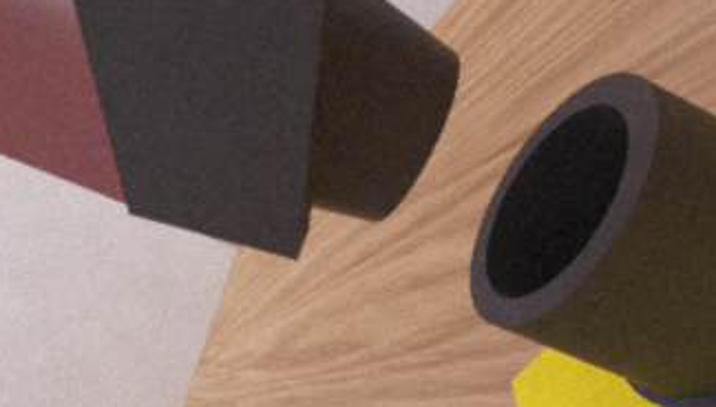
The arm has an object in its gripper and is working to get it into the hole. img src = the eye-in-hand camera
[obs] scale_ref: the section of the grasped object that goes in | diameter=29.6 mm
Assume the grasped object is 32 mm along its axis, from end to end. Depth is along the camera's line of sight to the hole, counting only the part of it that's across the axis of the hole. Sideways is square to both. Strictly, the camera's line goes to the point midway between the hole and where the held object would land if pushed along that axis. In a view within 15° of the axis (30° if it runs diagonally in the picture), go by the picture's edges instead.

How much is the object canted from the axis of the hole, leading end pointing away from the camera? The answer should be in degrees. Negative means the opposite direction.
0
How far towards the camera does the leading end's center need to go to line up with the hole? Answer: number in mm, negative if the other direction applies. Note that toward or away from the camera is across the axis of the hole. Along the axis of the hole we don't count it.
-0.1
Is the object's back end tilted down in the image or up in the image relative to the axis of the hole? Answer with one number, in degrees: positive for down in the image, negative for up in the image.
0
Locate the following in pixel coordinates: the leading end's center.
[409, 139]
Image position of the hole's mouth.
[547, 204]
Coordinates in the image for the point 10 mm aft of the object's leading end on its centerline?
[345, 110]
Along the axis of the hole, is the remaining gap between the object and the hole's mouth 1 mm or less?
No
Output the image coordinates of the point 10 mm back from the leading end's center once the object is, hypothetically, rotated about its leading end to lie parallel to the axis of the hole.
[345, 110]
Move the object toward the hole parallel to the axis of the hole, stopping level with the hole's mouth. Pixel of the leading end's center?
[548, 203]
